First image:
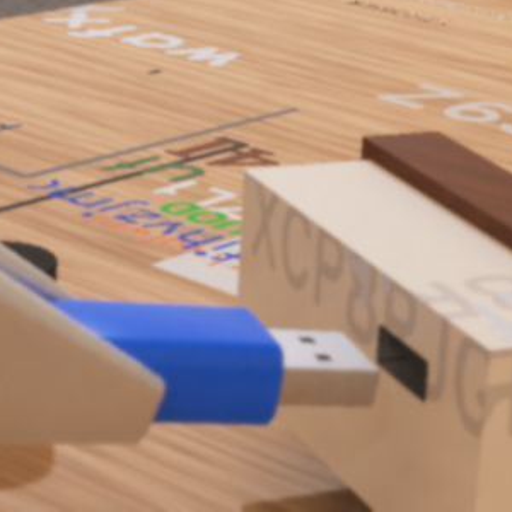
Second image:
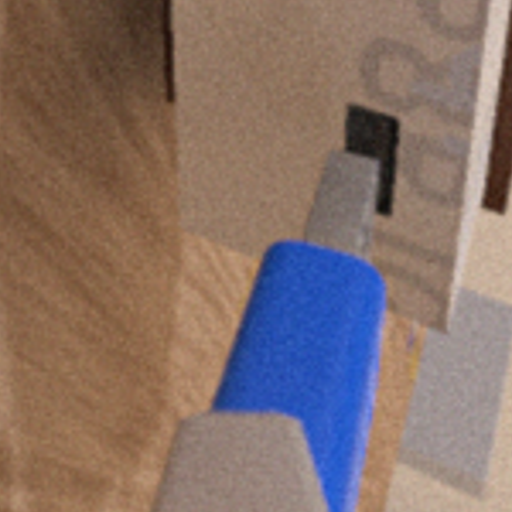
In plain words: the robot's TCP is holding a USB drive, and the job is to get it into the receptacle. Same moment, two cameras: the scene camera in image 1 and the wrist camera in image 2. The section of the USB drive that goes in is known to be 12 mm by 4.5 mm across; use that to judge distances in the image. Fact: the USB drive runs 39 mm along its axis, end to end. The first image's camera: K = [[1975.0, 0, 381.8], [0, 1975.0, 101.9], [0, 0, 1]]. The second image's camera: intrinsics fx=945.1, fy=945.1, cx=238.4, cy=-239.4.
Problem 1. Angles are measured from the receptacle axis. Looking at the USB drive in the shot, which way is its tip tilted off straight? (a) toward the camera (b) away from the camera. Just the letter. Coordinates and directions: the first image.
a
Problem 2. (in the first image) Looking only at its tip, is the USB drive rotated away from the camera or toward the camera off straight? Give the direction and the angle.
Toward the camera, 2°
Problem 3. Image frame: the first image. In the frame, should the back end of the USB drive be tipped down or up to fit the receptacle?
down
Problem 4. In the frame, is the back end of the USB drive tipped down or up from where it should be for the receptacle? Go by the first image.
up
